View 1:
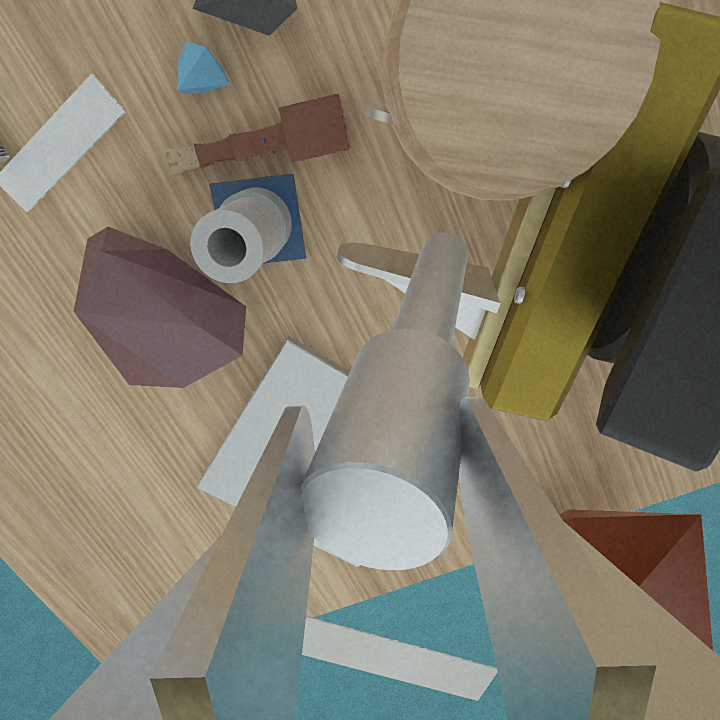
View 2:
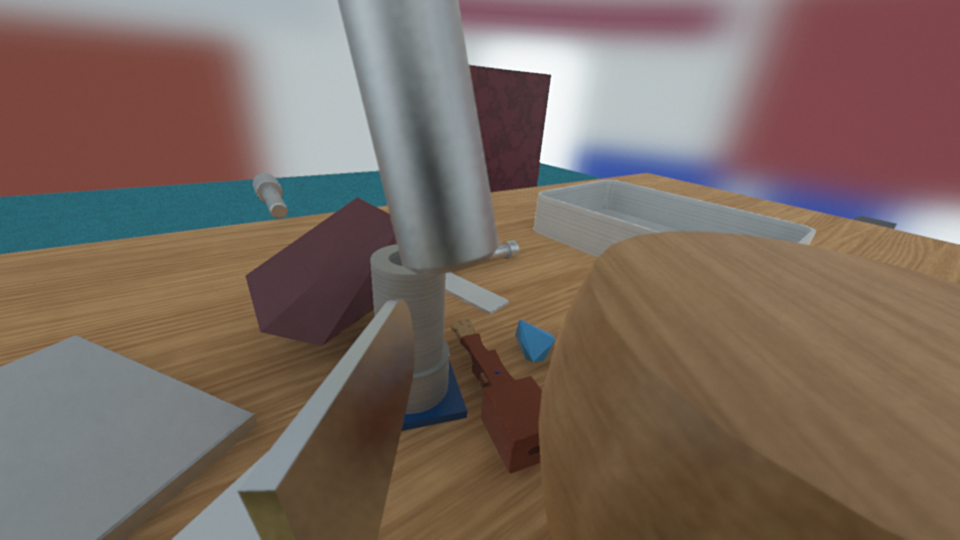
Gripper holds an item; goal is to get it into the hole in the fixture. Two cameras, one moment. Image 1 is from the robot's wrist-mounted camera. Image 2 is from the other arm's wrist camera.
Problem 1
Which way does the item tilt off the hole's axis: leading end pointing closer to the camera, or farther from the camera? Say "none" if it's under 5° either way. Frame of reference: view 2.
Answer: closer
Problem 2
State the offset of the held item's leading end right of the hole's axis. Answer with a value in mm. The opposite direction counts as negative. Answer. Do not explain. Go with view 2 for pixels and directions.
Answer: 7.6
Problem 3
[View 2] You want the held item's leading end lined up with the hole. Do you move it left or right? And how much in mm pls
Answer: 7.6 mm left
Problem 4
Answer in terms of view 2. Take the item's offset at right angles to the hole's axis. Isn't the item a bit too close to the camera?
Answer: Yes
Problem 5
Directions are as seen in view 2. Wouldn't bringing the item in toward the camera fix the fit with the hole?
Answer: No
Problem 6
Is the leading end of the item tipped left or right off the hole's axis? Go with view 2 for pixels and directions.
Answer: right
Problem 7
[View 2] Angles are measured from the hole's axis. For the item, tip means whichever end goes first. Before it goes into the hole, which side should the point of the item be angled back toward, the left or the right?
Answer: It should be angled back toward the left.
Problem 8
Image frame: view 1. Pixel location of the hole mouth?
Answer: [226, 247]
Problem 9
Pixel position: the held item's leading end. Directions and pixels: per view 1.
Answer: [444, 253]
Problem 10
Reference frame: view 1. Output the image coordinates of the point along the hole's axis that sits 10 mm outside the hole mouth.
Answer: [218, 254]
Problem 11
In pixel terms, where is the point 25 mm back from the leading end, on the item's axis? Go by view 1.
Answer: [432, 297]
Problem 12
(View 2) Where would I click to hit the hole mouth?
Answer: [409, 257]
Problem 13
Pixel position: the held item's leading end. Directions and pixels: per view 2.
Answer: [452, 261]
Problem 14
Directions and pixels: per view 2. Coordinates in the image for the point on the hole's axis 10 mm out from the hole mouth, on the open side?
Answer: [408, 226]
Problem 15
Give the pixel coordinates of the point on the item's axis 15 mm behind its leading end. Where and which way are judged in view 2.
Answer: [426, 135]
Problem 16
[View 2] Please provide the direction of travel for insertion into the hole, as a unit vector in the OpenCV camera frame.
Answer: [-0.07, 0.89, 0.44]
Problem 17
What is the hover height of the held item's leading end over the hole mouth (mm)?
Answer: 29.0
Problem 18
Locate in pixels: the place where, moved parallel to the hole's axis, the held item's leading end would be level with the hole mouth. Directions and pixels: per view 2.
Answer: [446, 426]
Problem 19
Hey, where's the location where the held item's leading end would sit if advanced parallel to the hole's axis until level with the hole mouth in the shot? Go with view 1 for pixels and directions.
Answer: [432, 233]
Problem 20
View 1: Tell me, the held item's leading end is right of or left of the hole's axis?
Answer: right
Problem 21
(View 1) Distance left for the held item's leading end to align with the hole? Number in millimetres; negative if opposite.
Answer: 64.5
